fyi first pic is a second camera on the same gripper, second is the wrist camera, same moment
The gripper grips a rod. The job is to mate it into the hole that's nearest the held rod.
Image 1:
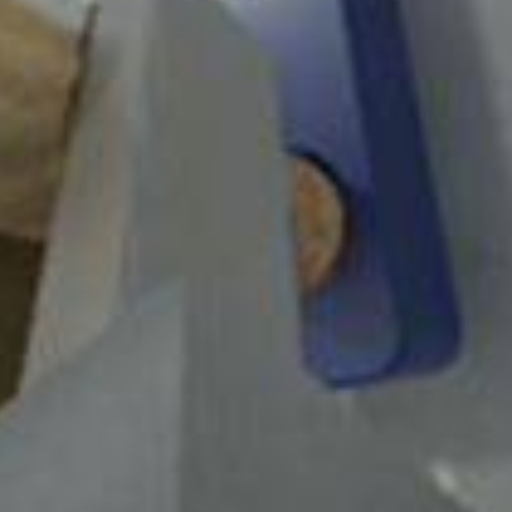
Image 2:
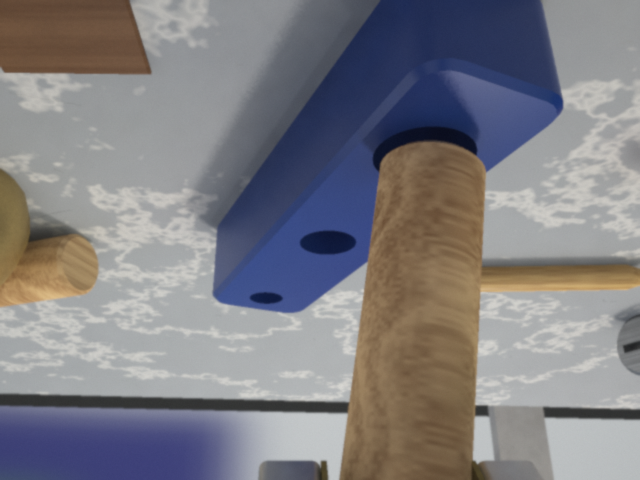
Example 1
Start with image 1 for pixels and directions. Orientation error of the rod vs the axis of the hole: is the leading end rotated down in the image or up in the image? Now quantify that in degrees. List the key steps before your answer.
Leading end at (280, 228)
50 mm back along its center line: (146, 172)
If it were straight, that would be at (99, 208)
The difference has a component of 41.5 px up in the image
At about 8.1 px/mm, that's 41.5 / 8.1 = 5.1 mm
Its back end leans asin(5.1 / 50) = 6° that way, so its leading end points down in the image
=> Down, 6°
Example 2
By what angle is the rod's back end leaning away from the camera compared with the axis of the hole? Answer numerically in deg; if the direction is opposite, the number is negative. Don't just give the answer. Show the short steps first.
If it were straight, the rod would be seen about 28° from end-on
It's seen about 22° from end-on
Its back end leans 28 - 22 = 6° towards the camera, so its leading end points away from the camera
=> -6
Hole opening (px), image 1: (291, 217)
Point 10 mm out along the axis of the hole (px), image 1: (263, 213)
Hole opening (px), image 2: (424, 157)
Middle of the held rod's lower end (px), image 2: (432, 167)
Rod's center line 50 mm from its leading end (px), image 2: (411, 401)
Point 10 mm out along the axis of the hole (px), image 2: (428, 197)
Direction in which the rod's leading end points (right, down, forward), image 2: [0.15, -0.89, 0.43]
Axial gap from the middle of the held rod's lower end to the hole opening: 3.5 mm
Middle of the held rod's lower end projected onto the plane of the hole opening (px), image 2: (431, 153)
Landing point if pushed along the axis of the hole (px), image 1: (290, 229)
